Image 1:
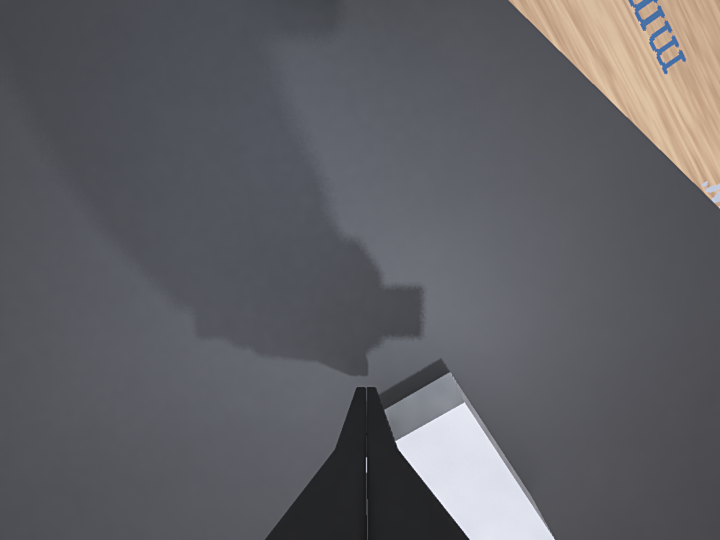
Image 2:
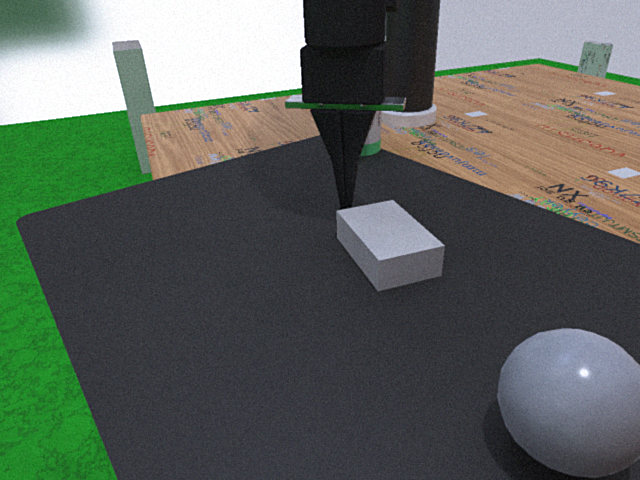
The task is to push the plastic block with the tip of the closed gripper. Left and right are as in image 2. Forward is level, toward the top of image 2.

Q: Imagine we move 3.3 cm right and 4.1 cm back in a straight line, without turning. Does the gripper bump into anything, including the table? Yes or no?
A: Yes
